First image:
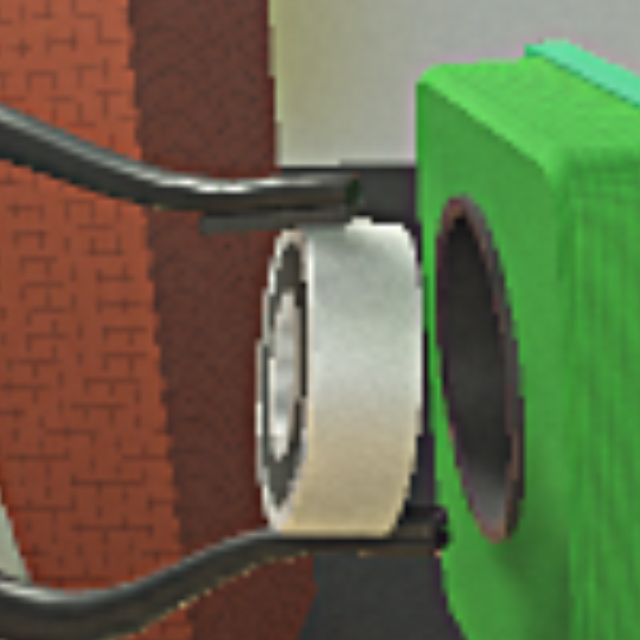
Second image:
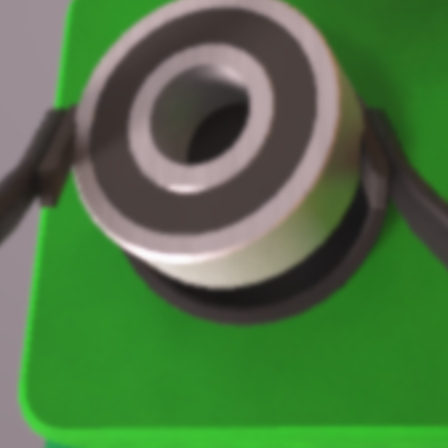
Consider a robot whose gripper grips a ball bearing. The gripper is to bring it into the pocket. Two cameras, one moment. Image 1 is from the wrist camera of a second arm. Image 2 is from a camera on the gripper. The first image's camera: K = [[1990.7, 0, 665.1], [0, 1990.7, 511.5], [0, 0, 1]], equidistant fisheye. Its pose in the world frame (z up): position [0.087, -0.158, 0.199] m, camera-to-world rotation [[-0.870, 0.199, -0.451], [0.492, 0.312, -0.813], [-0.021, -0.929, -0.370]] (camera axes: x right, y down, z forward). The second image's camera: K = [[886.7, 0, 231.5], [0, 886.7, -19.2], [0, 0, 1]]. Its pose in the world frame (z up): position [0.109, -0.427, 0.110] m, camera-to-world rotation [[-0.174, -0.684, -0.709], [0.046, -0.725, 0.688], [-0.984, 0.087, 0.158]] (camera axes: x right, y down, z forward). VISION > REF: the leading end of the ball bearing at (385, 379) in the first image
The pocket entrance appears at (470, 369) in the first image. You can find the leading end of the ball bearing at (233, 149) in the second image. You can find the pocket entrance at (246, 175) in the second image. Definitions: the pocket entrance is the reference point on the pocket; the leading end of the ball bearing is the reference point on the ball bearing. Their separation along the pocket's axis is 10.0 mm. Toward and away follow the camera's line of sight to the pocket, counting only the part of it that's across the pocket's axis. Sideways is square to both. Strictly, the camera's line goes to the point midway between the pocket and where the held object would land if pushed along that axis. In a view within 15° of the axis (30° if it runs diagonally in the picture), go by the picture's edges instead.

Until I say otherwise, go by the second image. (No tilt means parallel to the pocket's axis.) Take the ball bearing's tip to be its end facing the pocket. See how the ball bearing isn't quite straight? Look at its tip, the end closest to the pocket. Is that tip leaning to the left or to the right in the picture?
Right

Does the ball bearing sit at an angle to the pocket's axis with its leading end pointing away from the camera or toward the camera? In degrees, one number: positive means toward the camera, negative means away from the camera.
5

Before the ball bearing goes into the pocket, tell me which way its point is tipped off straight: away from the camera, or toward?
Toward

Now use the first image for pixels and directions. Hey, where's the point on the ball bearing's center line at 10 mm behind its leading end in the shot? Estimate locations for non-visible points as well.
(299, 375)

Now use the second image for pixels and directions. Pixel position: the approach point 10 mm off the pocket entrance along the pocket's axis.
(233, 149)

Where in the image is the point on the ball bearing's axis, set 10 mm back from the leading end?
(205, 119)

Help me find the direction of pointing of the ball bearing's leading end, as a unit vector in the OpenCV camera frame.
[0.35, 0.52, 0.78]

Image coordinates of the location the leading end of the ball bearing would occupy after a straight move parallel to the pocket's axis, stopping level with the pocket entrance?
(246, 175)

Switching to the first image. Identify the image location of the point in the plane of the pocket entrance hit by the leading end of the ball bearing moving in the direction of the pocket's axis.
(470, 369)
